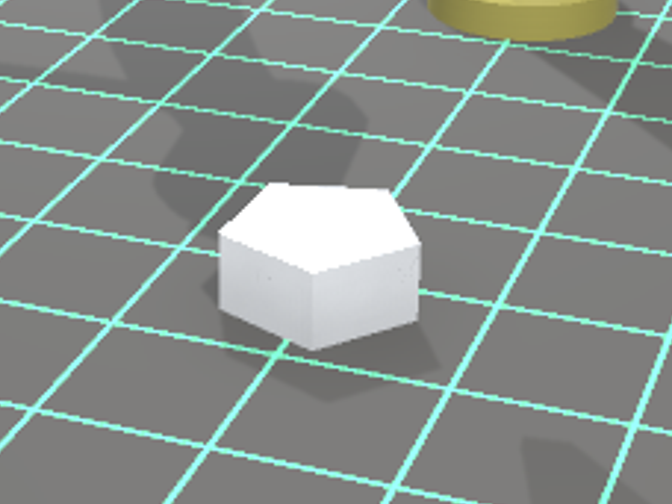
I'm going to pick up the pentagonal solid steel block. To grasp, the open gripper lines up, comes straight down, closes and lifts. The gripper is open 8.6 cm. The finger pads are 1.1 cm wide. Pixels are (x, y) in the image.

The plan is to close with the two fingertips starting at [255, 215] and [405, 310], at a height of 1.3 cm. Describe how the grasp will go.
It's held firmly, and lifts cleanly.
